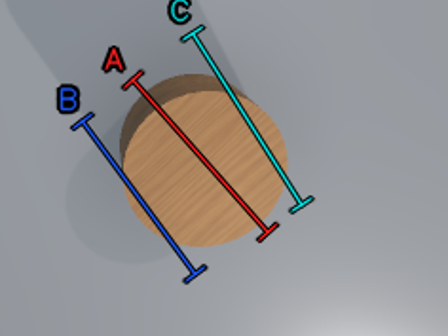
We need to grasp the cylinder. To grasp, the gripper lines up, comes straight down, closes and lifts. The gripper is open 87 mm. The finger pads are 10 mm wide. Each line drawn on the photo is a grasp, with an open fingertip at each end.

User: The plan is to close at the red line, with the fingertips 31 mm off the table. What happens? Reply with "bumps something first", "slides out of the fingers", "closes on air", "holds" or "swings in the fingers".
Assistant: holds
